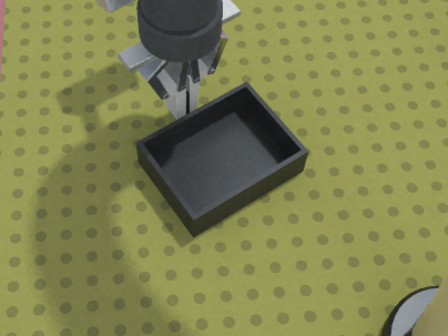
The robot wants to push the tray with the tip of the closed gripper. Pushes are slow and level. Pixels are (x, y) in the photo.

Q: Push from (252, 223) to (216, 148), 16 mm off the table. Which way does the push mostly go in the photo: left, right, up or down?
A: up

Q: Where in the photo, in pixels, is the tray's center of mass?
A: (220, 159)

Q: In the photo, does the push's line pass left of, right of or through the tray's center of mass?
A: Through it

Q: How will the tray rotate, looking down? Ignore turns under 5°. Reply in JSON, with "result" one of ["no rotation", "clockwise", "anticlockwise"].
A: {"result": "no rotation"}
